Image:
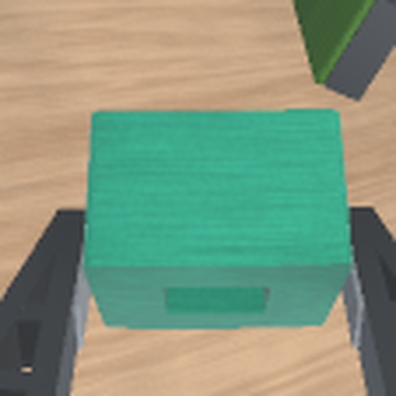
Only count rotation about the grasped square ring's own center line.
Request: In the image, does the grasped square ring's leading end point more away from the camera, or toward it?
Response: Away

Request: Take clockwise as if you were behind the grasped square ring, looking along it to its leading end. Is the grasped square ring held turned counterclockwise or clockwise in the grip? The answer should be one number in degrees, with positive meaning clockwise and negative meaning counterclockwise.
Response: 0

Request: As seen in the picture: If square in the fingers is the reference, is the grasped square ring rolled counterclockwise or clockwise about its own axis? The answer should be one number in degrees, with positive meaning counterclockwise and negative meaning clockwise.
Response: 0
